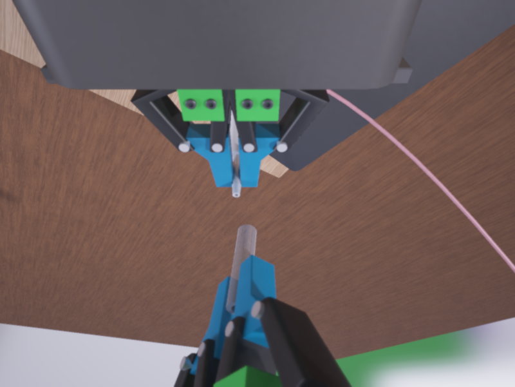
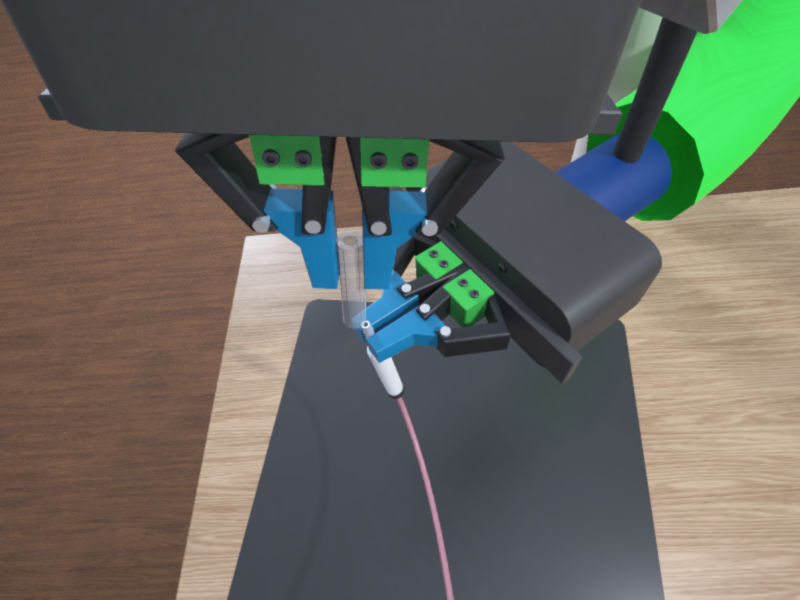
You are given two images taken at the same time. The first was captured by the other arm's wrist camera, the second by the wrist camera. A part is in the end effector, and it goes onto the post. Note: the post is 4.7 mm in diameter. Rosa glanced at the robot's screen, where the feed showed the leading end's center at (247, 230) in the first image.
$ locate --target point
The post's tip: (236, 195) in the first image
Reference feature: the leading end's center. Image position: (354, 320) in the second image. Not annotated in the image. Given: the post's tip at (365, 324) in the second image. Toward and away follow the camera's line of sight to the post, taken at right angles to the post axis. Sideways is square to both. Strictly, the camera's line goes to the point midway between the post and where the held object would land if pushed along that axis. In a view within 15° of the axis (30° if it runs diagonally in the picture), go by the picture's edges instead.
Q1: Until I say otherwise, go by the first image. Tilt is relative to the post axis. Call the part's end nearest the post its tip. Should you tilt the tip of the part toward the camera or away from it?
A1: toward
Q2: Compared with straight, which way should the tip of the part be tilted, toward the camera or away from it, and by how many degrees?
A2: Toward the camera, 15°
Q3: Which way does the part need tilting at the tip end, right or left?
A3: Left
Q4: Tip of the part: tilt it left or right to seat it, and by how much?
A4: Left by 5°
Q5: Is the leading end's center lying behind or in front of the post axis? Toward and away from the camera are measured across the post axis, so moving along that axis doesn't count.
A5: Behind
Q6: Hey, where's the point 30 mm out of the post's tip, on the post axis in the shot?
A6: (234, 248)
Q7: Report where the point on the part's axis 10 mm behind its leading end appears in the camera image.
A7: (245, 246)
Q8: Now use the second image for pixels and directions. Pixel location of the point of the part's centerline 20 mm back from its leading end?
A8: (352, 285)
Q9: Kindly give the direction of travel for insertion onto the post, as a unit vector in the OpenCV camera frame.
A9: [0.14, 0.49, 0.86]
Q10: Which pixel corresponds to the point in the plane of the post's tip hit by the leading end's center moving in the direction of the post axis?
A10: (364, 339)
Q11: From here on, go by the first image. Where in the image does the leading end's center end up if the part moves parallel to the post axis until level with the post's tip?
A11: (247, 199)
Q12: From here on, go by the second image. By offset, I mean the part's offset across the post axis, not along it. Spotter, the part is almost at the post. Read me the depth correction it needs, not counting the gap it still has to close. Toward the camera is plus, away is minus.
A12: -6.5 mm
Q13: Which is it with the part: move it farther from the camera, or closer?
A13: Move it farther from the camera, 6.5 mm.
